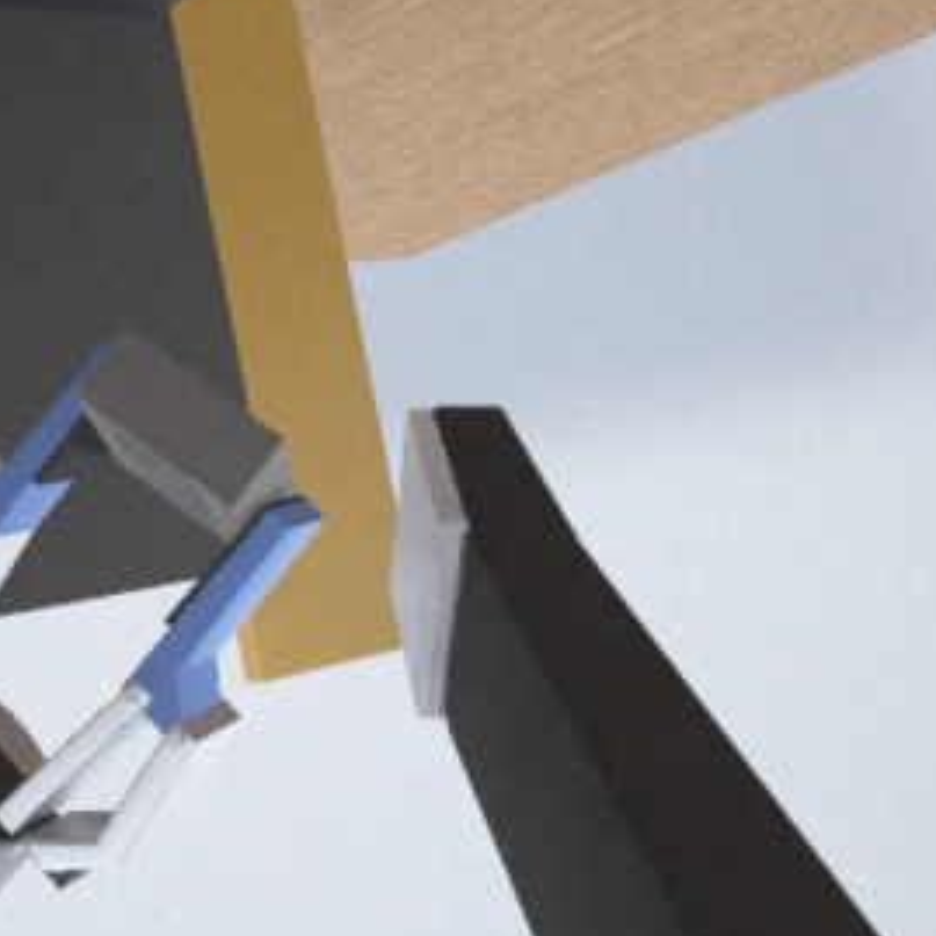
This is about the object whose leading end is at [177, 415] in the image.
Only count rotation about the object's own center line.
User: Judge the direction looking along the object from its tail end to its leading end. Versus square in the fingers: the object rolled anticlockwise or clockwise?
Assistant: clockwise
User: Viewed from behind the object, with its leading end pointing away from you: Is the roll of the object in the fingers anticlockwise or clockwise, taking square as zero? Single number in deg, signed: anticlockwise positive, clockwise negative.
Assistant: -9
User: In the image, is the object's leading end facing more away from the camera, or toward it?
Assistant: toward
